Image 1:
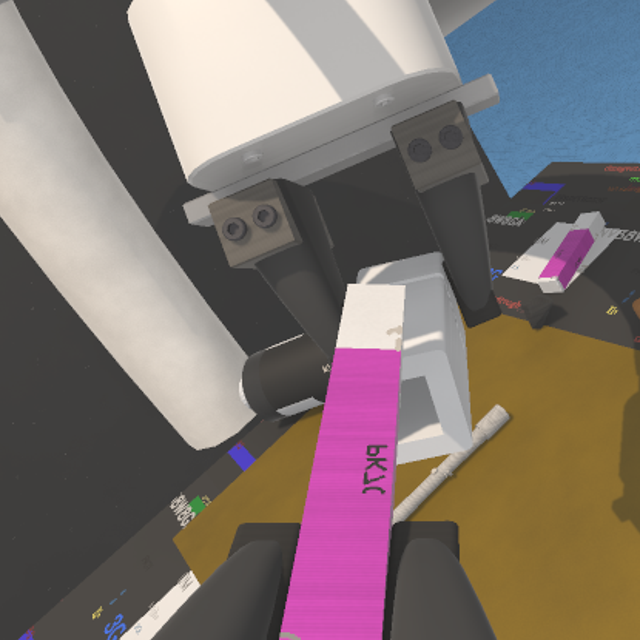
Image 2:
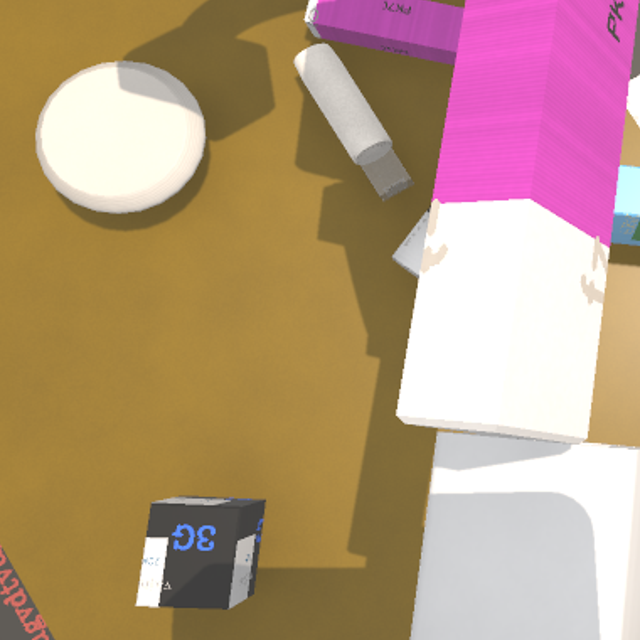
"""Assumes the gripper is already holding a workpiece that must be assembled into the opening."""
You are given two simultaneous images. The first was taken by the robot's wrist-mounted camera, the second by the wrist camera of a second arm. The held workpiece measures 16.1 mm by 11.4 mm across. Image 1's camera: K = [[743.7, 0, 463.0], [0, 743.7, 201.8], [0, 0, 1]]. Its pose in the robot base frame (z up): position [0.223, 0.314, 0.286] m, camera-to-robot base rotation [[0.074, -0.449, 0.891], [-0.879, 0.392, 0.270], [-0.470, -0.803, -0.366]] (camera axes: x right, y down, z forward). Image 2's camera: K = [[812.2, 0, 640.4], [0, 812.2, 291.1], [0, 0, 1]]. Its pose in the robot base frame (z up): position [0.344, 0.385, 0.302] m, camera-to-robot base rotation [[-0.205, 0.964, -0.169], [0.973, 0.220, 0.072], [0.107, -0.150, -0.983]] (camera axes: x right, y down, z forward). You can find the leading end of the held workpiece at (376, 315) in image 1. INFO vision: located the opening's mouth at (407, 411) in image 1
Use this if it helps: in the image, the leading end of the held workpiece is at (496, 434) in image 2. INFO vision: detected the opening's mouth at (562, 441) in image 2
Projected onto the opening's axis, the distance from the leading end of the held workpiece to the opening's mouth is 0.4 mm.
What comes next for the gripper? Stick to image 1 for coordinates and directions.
Tilt the workpiece's rear end 2 degrees nearer to the camera, pivoting on its tip. Turn it 17 degrees anticlockwise, as seen from its rear end. Move the workpiece 8.2 mm to the right and 24.4 mm further from the camera. Then slide it straight in.
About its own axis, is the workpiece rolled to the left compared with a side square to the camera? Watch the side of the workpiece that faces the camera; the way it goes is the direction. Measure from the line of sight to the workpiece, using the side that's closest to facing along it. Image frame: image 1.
yes
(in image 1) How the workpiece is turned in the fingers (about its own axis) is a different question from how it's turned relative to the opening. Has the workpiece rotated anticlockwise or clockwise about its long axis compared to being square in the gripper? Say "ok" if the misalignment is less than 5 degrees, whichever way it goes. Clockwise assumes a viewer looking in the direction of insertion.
ok
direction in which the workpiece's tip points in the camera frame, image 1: [-0.03, -0.45, 0.89]
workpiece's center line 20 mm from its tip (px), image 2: (524, 238)
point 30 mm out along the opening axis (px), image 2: (585, 215)
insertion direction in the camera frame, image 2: [-0.09, 0.98, -0.18]
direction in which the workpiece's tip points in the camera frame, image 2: [-0.11, 0.97, -0.21]
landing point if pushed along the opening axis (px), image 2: (495, 439)
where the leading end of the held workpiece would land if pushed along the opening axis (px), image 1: (376, 314)
